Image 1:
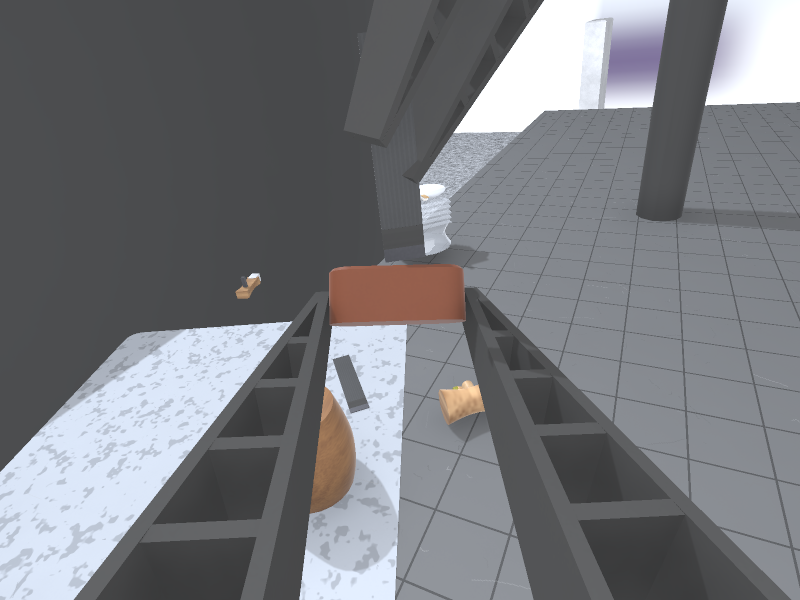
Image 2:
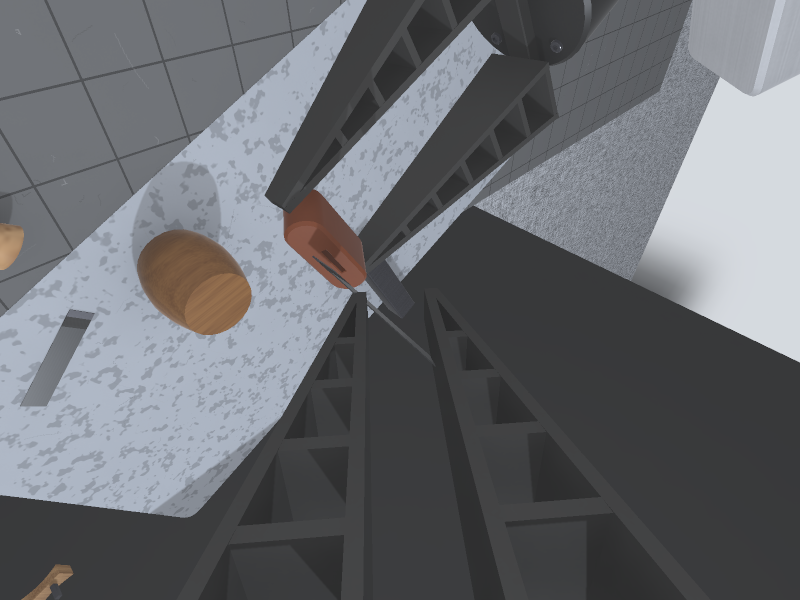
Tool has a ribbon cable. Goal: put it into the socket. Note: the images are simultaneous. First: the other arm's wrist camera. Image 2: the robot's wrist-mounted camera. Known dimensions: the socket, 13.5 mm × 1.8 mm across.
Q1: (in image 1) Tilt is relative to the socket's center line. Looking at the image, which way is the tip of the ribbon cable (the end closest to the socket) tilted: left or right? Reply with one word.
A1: right
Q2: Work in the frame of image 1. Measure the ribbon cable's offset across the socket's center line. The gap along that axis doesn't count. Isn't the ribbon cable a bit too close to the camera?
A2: No
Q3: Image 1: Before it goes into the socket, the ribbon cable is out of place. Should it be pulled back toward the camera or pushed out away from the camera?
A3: Pulled back
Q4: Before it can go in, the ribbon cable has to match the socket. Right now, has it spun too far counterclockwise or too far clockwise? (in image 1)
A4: counterclockwise
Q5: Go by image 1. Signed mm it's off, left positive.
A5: -4.6 mm
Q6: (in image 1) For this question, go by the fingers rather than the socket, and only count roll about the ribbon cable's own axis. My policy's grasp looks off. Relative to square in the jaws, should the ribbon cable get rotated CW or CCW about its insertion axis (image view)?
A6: CW
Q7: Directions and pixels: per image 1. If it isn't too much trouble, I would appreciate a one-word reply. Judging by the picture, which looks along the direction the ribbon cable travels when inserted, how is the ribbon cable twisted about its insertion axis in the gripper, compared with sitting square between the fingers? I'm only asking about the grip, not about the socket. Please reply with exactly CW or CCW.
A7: CCW
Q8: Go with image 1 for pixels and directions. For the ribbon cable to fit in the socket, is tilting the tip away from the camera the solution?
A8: No
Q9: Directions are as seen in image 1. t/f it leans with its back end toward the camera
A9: true
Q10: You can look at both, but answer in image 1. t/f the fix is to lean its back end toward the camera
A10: false
